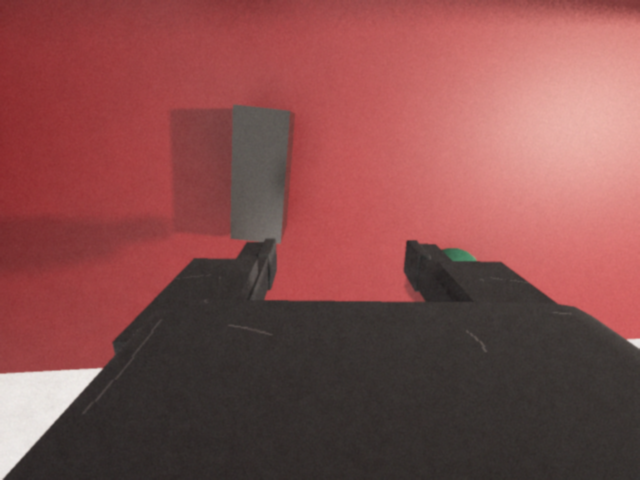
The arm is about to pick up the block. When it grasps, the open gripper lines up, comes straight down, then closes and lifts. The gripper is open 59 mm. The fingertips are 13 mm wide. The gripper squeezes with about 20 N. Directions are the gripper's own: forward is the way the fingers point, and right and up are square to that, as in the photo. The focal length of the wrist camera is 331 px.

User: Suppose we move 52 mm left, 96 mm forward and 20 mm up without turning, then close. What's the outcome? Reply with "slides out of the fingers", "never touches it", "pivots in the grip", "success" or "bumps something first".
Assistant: success
